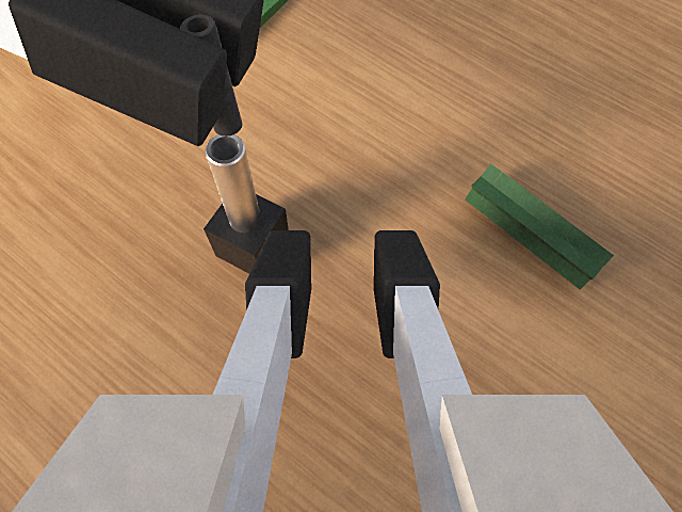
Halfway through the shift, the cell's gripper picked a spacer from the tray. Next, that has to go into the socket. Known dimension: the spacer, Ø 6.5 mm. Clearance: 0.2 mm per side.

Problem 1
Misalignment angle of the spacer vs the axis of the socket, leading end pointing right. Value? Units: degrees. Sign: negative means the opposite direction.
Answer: 2

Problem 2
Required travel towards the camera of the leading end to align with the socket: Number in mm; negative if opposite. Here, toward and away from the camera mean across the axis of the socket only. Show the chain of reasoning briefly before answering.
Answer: Leading end at [228, 125], socket at [224, 148]
Gap along the axis ≈ 10.1 mm
Pushed straight in, it lands at [234, 151]
Its miss has a component of 5.8 px towards the camera
Scale that way ≈ 3.43 px/mm
Offset = 5.8 / 3.43 = 1.7 mm
=> -1.7

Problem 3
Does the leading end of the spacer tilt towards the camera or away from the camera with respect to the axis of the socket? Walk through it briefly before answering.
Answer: Leading end at [228, 125]
20 mm back along its center line: [205, 50]
If it were straight, that would be at [210, 59]
The difference has a component of 10.3 px away from the camera
At about 3.97 px/mm, that's 10.3 / 3.97 = 2.6 mm
Its upper end leans asin(2.6 / 20) = 7° that way, so its leading end points towards the camera
=> Towards
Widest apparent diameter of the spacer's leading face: 29 px
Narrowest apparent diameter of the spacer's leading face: 21 px
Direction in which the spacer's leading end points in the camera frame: [0.03, 0.51, 0.86]
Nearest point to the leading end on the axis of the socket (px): [217, 121]
